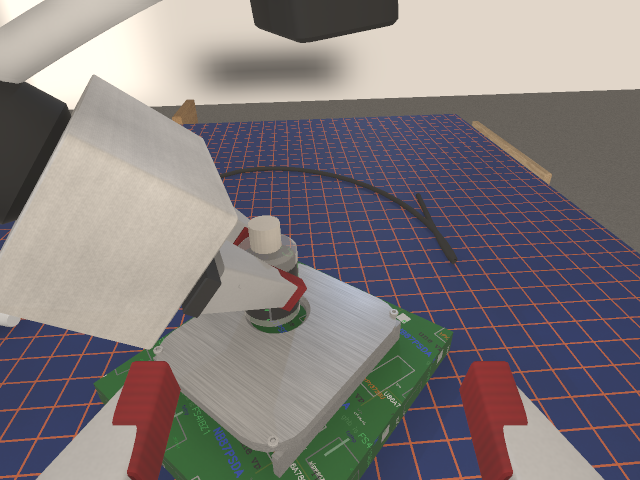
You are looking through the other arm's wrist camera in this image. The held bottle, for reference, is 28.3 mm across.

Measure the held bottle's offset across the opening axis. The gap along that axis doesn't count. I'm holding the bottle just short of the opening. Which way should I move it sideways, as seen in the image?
Right.

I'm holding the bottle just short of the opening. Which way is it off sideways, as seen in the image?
Left.

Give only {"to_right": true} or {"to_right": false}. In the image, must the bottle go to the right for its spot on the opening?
{"to_right": true}
